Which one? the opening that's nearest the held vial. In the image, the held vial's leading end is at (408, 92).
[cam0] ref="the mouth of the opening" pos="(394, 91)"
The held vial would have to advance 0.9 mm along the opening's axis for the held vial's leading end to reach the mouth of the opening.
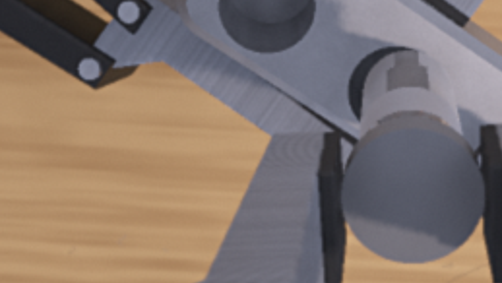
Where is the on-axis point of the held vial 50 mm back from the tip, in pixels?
(412, 190)
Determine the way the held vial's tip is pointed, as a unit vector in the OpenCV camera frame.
[0.00, -0.19, 0.98]
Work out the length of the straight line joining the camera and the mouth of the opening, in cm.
20.4 cm
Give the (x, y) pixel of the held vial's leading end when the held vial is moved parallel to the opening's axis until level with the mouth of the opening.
(407, 91)
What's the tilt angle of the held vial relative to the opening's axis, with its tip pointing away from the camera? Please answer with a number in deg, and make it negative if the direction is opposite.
3
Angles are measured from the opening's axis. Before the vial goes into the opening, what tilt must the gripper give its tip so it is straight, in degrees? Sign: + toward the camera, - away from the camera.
+3°
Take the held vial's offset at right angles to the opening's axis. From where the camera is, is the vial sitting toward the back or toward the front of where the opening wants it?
back
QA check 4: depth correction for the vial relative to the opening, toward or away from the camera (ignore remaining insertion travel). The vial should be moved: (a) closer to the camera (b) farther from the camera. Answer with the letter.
a
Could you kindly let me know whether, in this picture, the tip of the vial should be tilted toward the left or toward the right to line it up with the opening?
The tip should be tilted toward the left.
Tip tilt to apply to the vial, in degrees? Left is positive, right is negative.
+5°
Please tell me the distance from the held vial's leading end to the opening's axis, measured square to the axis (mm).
2.8 mm
